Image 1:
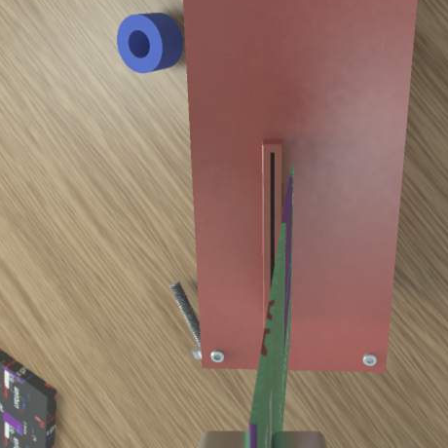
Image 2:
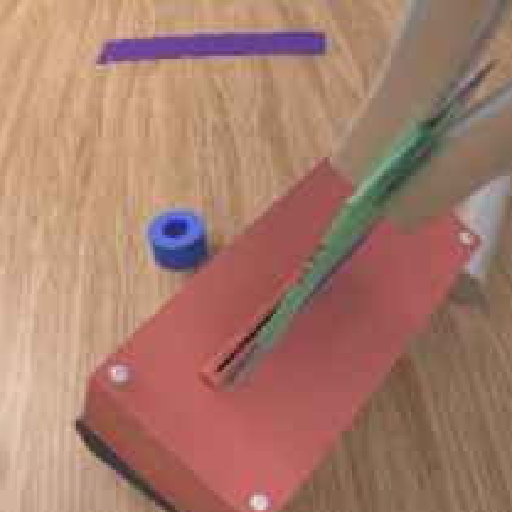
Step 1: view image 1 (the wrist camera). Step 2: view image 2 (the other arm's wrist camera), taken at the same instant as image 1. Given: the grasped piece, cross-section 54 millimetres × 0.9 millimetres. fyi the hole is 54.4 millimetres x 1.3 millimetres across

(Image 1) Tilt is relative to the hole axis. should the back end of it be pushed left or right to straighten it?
right
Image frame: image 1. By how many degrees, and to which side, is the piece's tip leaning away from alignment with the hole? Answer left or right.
4 degrees, right
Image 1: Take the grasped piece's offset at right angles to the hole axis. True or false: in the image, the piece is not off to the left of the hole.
True
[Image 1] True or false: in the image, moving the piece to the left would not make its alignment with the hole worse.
True
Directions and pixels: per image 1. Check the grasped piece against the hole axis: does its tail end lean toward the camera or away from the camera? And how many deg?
0°
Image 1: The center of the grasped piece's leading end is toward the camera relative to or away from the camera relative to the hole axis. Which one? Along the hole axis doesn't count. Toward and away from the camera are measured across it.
Away
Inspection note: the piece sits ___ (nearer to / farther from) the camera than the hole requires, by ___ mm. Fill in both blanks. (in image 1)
Farther from, 3.2 mm
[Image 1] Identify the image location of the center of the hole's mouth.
(272, 242)
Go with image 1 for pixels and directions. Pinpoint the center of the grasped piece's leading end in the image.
(290, 255)
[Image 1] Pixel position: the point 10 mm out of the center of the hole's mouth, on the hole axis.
(271, 260)
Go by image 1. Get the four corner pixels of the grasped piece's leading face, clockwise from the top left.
(290, 171), (293, 171), (290, 331), (287, 330)
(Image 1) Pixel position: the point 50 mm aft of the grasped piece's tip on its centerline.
(276, 384)
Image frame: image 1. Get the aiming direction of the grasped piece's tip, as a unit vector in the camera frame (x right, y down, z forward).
[0.11, -0.32, 0.94]
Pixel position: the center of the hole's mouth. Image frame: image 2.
(279, 306)
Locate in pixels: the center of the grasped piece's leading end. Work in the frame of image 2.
(288, 324)
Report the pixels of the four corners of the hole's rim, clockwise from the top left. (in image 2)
(329, 249), (332, 252), (220, 372), (216, 368)
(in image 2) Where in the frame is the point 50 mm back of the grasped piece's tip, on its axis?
(357, 228)
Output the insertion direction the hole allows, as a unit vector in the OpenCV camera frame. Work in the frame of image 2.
[-0.29, 0.34, 0.89]
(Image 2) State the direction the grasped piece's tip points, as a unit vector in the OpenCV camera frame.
[-0.24, 0.38, 0.89]
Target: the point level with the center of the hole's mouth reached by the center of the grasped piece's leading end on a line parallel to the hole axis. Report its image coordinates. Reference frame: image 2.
(286, 326)
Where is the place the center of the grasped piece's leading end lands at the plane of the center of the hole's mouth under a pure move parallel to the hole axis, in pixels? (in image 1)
(290, 252)
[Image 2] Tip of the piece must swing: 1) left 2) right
1
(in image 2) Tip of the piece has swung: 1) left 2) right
2
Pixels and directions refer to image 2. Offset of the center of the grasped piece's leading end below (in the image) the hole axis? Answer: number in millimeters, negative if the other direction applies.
5.9
